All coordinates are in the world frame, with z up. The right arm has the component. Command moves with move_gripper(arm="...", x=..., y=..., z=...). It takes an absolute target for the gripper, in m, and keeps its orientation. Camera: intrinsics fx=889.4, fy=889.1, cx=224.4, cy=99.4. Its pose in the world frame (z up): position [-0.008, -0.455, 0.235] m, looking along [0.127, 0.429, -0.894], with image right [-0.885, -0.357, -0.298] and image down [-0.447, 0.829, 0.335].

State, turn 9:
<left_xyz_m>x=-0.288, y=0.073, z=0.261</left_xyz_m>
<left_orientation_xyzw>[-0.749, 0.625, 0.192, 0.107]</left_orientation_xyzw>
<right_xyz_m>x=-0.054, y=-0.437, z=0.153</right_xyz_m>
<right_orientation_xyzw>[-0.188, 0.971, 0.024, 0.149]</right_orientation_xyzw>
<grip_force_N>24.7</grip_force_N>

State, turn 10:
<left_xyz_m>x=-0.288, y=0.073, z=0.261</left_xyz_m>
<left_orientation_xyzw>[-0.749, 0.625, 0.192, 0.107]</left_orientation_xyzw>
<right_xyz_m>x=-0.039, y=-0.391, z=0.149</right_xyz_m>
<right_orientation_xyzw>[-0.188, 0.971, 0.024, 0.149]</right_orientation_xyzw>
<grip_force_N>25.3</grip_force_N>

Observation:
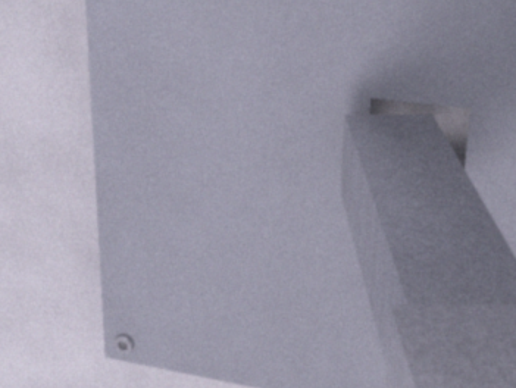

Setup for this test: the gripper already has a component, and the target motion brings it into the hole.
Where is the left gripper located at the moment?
x=-0.288, y=0.073, z=0.261
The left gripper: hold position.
move_gripper(arm="left", x=-0.288, y=0.073, z=0.261)
